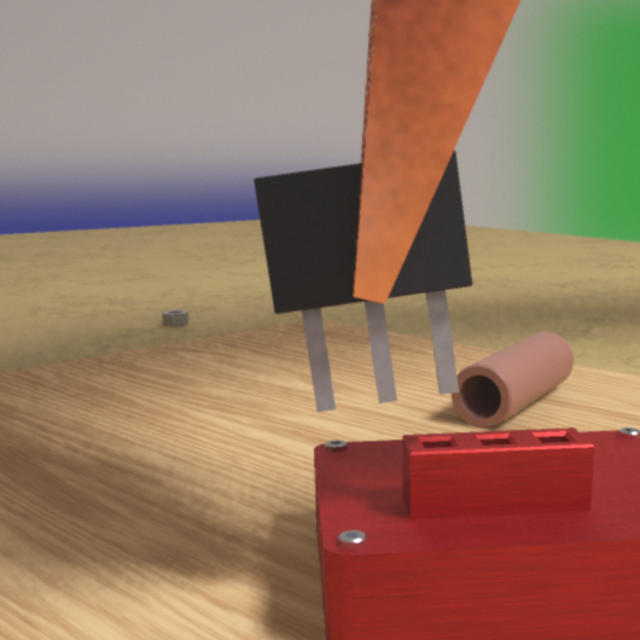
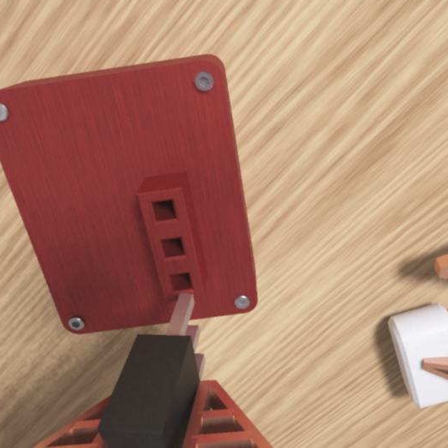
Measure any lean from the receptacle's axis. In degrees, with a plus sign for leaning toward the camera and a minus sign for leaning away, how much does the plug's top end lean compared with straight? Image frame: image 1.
-8°
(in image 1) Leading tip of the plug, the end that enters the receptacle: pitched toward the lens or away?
Toward the lens
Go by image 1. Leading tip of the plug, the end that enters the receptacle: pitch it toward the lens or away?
Away
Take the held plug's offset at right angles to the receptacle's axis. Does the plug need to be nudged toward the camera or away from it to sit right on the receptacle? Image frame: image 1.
Away from it
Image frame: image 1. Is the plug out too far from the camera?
No
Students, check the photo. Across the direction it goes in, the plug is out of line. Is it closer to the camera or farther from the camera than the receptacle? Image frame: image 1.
Closer
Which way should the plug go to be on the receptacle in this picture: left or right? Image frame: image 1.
right
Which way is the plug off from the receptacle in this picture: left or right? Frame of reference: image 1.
left
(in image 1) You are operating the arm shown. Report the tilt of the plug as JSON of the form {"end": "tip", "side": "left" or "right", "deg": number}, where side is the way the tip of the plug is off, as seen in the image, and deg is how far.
{"end": "tip", "side": "right", "deg": 8}
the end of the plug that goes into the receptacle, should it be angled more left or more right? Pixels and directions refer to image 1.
left
